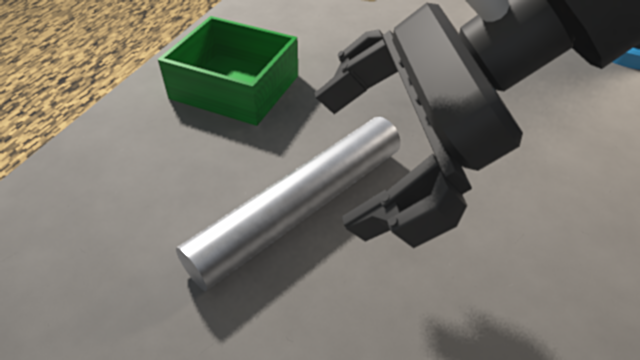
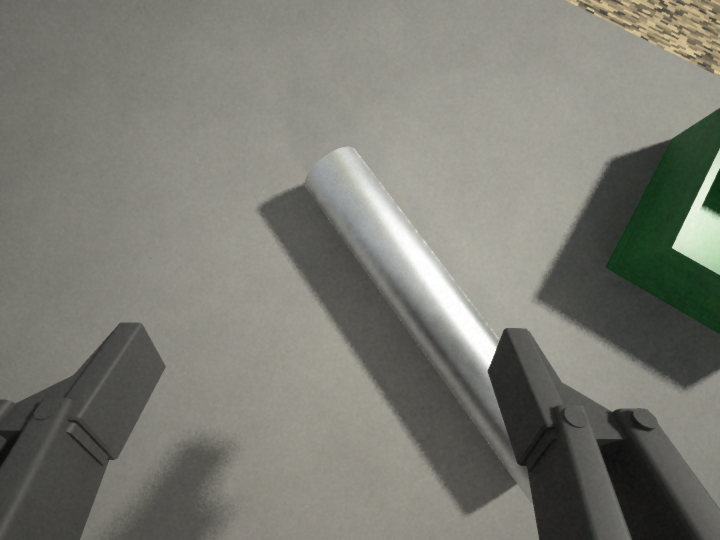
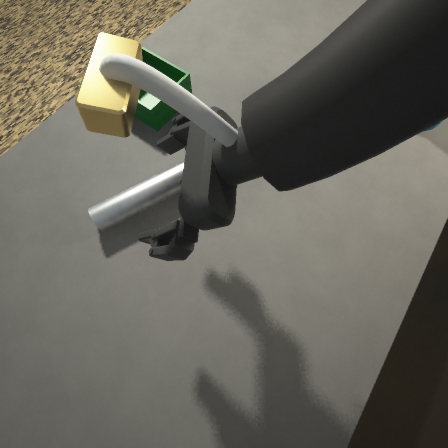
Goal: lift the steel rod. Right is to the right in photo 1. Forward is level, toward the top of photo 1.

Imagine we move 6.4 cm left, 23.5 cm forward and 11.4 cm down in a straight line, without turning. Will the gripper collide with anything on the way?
Yes
